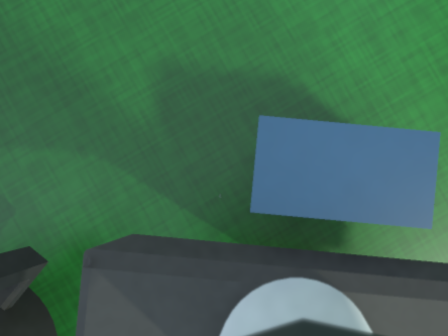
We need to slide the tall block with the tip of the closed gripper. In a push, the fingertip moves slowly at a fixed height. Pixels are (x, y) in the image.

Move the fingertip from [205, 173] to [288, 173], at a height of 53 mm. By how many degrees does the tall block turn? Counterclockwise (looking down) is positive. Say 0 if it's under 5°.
0
